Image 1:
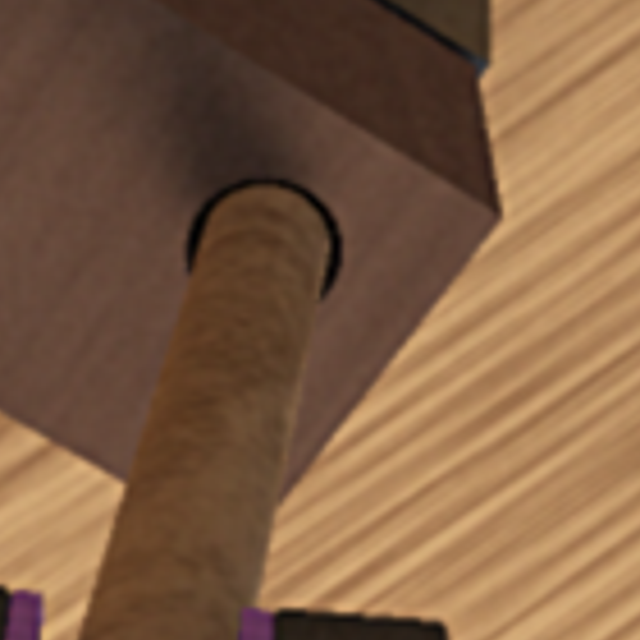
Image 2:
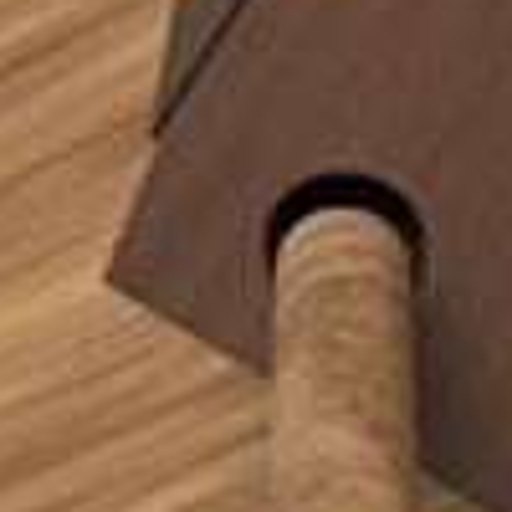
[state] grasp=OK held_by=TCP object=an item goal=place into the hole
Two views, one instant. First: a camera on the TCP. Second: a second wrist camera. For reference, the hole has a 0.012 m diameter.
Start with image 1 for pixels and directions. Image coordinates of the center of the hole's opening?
(264, 251)
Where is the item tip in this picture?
(266, 242)
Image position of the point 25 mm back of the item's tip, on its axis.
(230, 383)
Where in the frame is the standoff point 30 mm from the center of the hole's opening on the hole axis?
(262, 450)
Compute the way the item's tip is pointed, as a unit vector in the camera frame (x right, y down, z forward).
[0.13, -0.39, 0.91]
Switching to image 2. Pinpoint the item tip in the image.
(342, 264)
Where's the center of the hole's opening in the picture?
(345, 248)
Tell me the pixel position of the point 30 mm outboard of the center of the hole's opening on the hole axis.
(301, 437)
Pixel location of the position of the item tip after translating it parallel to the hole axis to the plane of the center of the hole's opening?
(343, 261)
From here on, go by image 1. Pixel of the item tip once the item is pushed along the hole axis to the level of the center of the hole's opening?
(266, 238)
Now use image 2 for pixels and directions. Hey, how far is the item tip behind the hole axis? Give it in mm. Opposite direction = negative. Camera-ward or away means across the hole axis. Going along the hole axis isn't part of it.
+1
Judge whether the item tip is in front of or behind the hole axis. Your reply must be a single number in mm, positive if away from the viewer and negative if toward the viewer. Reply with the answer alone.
+1
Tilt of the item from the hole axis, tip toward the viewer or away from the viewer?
Toward
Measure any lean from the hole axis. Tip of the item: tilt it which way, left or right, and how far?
6° to the right
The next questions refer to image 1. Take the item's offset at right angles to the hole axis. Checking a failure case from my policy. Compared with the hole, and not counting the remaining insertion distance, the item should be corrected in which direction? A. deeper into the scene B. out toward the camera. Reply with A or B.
A
